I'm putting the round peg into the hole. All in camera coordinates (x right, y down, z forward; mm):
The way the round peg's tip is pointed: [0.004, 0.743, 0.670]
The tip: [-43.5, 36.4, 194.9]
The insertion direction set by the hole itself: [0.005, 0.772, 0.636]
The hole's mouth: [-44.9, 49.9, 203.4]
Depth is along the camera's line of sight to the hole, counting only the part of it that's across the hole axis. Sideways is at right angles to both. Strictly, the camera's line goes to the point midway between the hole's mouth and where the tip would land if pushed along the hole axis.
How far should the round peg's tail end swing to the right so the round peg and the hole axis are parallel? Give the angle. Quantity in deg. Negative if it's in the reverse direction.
1
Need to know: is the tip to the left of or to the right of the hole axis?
right
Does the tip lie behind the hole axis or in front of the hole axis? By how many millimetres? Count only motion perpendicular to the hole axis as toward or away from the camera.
behind, 1 mm
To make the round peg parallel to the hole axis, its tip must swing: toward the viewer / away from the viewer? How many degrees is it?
toward, 2°
